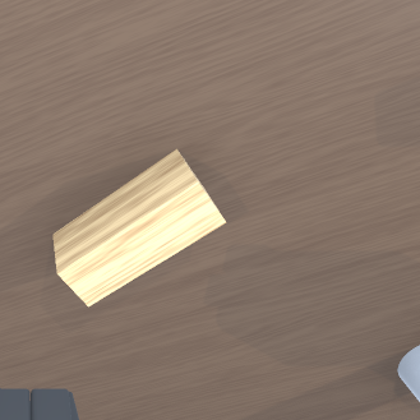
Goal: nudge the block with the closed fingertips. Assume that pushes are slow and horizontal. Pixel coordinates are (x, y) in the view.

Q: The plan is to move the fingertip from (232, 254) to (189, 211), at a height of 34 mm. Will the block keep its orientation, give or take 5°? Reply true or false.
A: false
